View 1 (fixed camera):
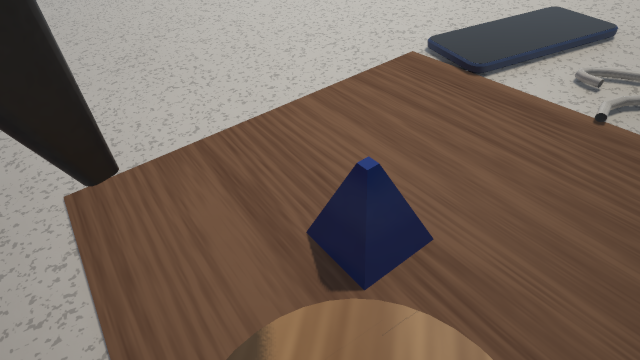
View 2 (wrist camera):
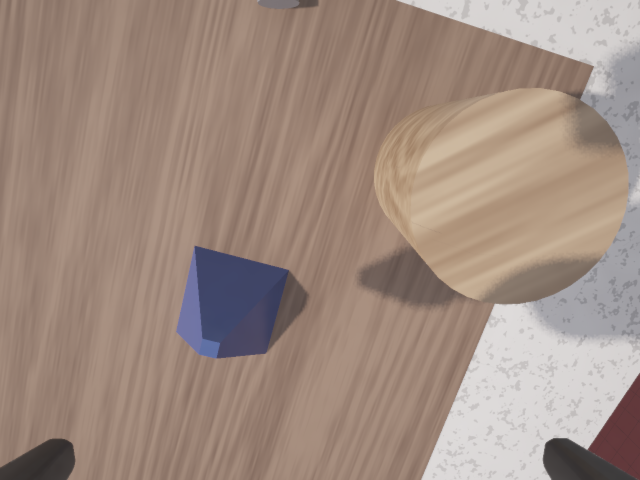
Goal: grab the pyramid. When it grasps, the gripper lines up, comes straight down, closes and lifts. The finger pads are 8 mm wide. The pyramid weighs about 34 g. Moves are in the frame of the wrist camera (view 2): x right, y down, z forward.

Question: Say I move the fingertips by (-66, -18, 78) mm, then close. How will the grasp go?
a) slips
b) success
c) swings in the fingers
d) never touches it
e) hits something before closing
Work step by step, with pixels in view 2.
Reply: Open fingertips: (20, 315) and (286, 316)
Their height above the table: 31 mm
Way in: clear.
The fingers overlap it by 16 mm from their tips.
Width at the pads: 20 mm
Once gripped, the pads press on it about 25° from head-on.
Weight: about 34 g
Center of mass: (226, 312), 6 mm horizontally from the middle of where it's gripped
The pads can hold that.
Answer: b

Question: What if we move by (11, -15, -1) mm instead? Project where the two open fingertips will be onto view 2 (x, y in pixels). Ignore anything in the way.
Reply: (118, 390) and (594, 390)

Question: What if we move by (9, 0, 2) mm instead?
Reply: (119, 449) and (579, 448)

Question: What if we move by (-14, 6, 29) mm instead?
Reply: (80, 426) and (446, 425)

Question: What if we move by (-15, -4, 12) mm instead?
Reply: (40, 412) and (460, 412)
